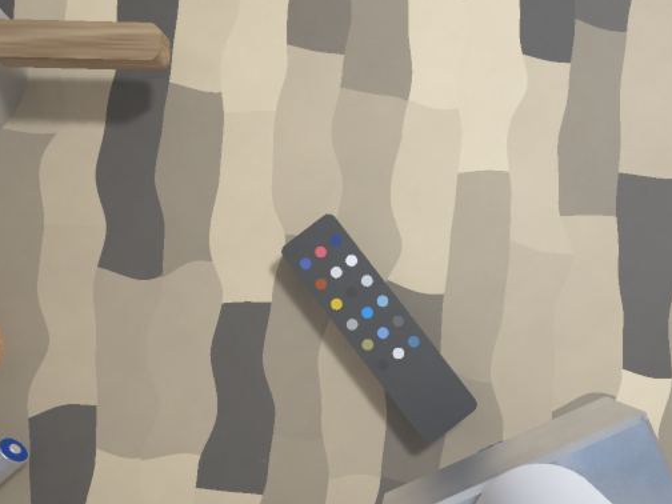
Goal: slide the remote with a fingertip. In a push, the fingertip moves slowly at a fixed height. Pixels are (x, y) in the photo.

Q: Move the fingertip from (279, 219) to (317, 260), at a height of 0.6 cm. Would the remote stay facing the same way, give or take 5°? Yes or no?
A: Yes
